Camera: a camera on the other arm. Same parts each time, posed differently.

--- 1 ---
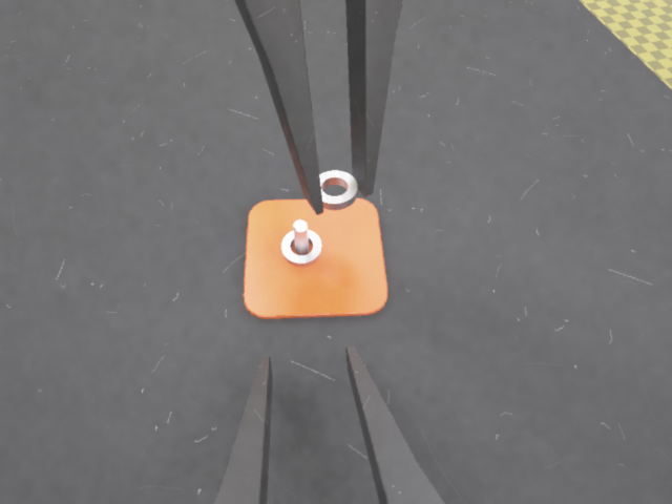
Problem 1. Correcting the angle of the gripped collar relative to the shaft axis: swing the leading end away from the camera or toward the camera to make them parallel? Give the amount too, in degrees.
away, 6 degrees
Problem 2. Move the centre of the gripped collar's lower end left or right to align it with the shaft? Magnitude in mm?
left, 14 mm
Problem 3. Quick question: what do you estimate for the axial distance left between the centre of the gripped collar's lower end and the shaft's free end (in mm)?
12 mm

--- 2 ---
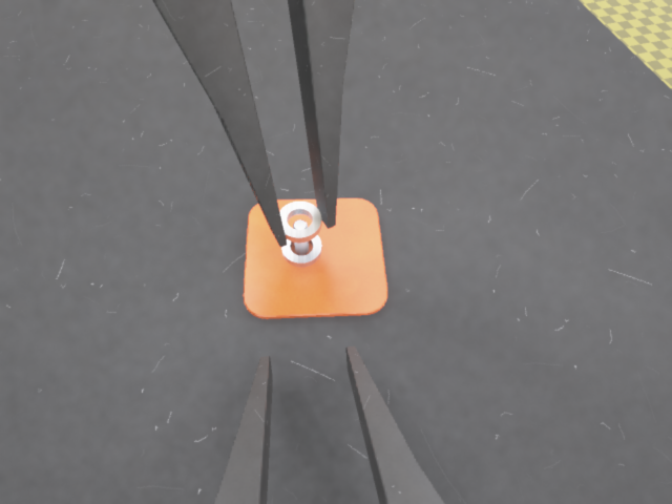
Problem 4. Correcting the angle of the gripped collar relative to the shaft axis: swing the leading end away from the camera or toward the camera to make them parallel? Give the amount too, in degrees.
0 degrees
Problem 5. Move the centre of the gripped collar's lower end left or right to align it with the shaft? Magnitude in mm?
0 mm
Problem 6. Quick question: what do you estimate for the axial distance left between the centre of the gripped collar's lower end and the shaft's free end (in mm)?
0 mm

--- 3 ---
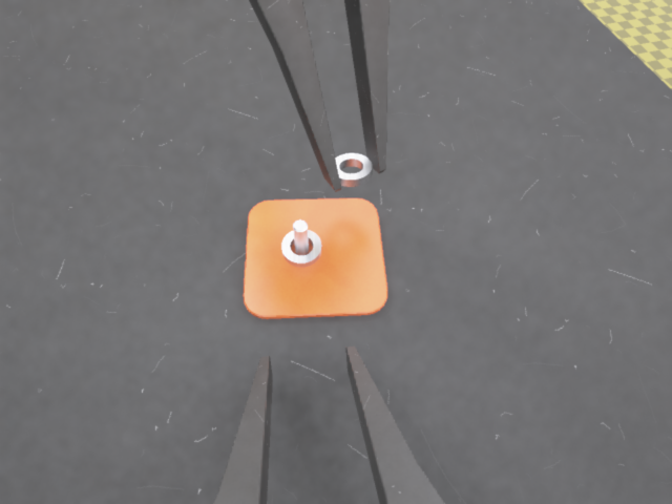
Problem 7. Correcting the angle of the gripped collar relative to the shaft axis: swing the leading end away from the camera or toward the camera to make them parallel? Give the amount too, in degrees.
away, 10 degrees
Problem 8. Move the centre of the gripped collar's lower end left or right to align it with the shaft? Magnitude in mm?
left, 21 mm
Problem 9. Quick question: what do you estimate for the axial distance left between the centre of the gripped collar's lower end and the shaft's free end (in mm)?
4 mm

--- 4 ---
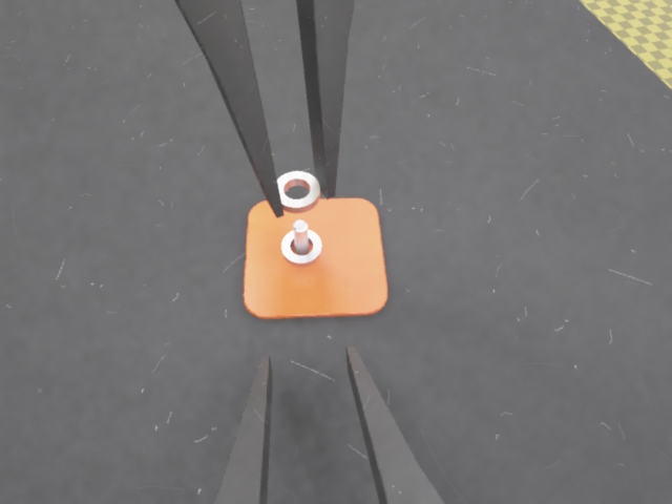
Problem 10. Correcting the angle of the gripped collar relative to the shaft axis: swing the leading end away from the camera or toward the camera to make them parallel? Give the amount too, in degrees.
away, 1 degree
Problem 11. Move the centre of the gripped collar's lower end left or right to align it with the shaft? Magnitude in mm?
0 mm
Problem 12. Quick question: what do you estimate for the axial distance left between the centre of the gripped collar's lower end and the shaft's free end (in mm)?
13 mm

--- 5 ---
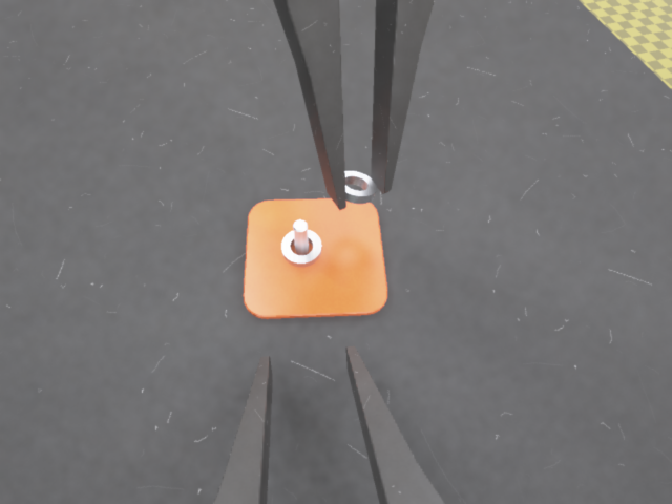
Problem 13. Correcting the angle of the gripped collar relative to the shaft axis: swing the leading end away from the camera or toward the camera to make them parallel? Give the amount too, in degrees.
away, 17 degrees
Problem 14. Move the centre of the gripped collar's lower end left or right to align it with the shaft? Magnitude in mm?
left, 22 mm
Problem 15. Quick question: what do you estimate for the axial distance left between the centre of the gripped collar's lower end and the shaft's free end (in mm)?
6 mm

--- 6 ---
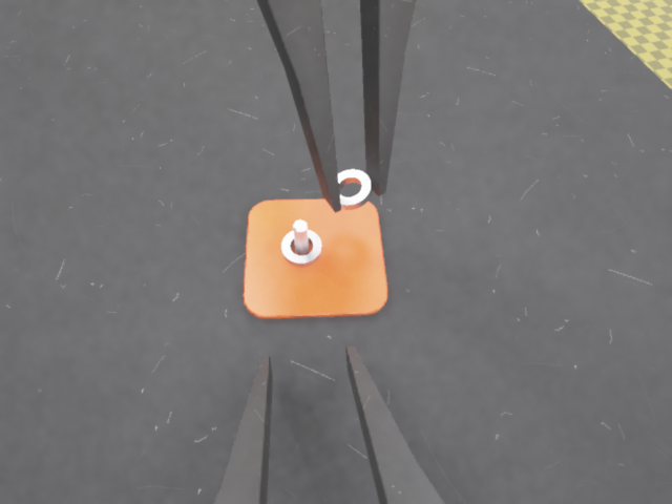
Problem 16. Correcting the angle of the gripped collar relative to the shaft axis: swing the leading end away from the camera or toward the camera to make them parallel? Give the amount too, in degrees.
toward, 3 degrees
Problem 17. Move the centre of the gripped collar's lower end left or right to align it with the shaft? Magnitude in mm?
left, 21 mm
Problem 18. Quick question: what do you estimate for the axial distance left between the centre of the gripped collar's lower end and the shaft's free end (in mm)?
2 mm

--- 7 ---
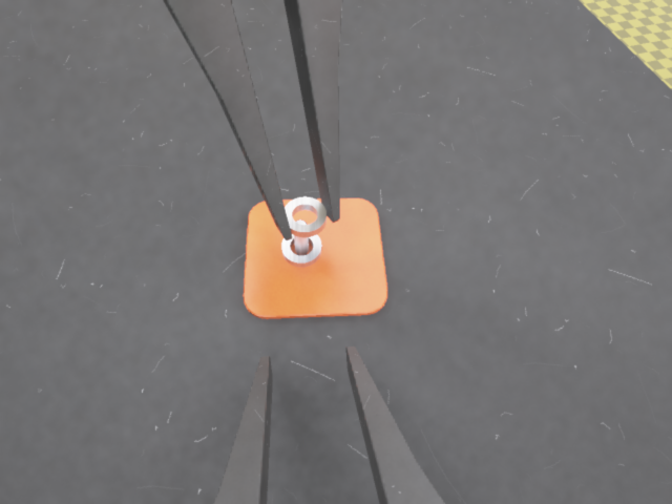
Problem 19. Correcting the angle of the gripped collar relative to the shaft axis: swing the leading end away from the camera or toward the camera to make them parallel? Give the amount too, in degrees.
away, 2 degrees
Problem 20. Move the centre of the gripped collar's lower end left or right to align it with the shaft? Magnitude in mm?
left, 2 mm
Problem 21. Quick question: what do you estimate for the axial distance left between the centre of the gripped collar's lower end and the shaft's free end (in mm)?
0 mm

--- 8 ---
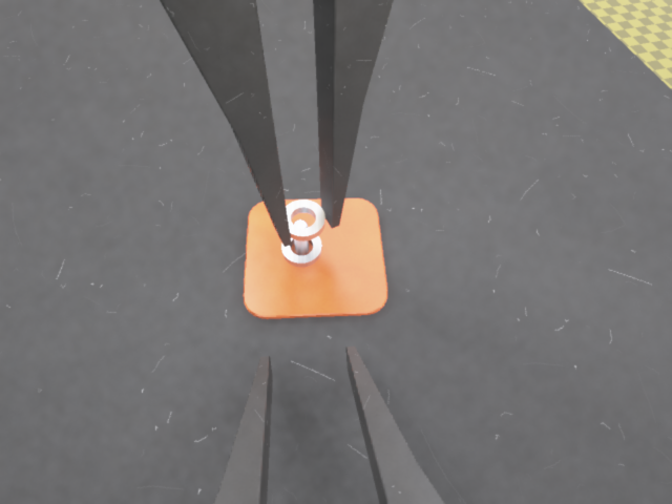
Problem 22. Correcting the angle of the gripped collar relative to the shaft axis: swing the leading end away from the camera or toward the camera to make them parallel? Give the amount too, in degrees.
0 degrees
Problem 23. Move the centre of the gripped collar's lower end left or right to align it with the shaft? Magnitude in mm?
left, 1 mm
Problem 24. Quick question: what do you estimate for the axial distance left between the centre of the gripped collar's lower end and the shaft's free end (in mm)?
0 mm
